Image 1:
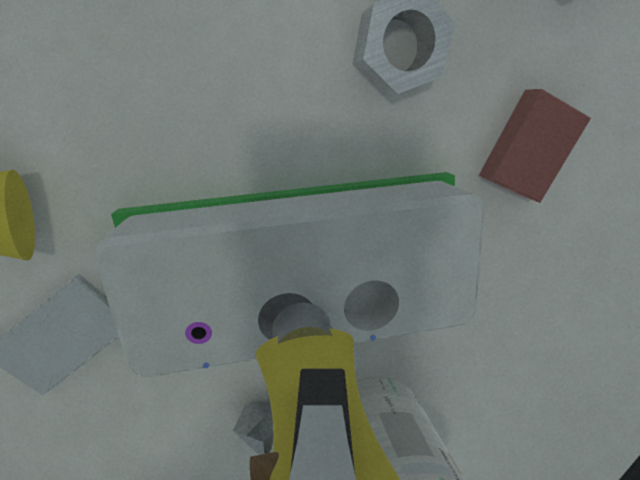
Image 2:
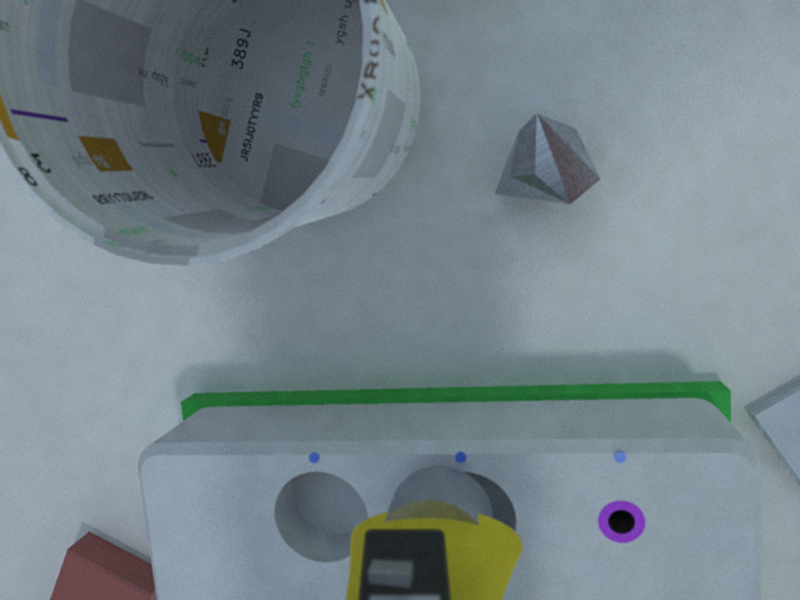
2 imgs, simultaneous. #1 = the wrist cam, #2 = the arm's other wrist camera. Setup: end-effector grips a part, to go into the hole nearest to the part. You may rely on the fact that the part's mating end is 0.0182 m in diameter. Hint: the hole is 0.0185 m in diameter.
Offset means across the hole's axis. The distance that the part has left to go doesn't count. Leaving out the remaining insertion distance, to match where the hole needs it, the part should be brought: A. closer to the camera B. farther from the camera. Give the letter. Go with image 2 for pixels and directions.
B
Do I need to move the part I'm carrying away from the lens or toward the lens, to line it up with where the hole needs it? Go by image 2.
I need to move it away from the lens.
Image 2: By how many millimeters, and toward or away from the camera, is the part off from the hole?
1 mm toward the camera.
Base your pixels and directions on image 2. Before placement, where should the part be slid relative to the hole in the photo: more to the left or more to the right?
It should be slid more to the right.
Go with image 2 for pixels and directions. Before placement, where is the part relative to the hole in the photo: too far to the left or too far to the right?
It's too far to the left.
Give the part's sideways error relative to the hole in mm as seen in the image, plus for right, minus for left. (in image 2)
-4 mm
